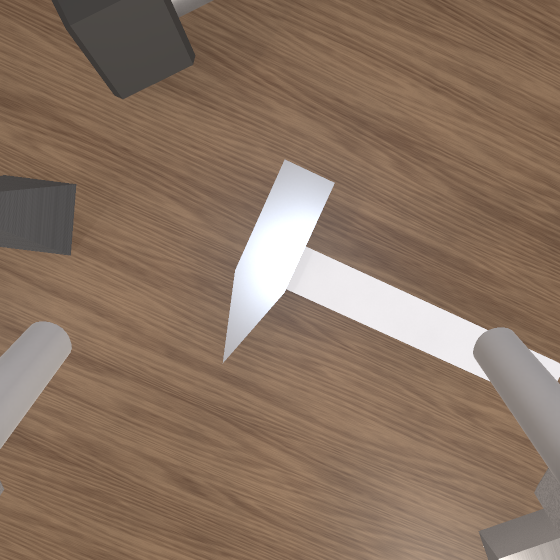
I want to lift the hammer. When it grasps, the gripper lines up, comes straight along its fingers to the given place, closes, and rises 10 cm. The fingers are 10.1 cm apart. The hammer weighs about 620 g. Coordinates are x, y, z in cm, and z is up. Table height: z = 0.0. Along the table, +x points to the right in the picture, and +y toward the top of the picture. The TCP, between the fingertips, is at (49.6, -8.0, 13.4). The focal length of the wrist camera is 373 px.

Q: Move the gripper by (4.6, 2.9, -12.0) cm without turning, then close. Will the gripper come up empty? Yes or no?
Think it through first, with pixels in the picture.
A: Open fingertips: (267, 236) and (444, 239)
Their height above the table: 1.4 cm
Way in: a finger hits the hammer at (257, 257).
Answer: Yes

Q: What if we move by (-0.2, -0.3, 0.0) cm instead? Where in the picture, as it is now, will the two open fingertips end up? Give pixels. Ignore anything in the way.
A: (63, 349) and (462, 354)

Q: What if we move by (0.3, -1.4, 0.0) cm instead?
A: (85, 393) and (480, 397)

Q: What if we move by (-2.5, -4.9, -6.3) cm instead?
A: (99, 416) and (334, 418)

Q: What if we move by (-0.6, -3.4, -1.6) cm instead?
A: (86, 435) and (419, 438)

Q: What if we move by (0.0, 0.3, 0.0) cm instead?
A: (71, 327) and (473, 332)

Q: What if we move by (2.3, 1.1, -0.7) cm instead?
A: (173, 292) and (545, 297)

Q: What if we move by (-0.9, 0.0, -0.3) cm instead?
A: (45, 335) and (433, 340)

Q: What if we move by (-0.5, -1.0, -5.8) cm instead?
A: (138, 329) and (386, 332)
